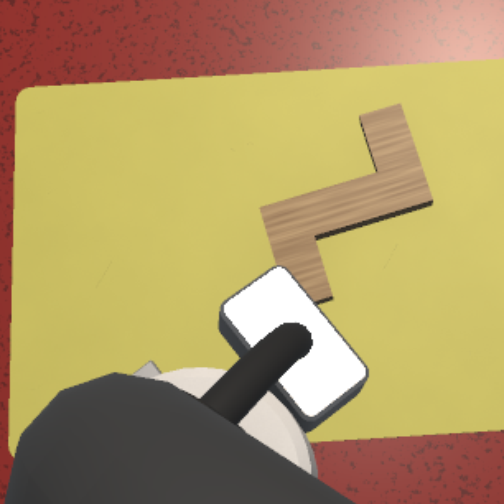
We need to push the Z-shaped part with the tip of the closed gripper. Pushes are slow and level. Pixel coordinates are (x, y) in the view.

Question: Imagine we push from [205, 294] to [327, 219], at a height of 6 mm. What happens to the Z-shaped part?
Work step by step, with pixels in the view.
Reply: In the view, it goes mostly right.
The center of mass is at [346, 206].
The push's line passes through the center of mass.
Pushing right, through the center of mass, slides it with almost no turn.
Answer: It slides along with almost no turn.
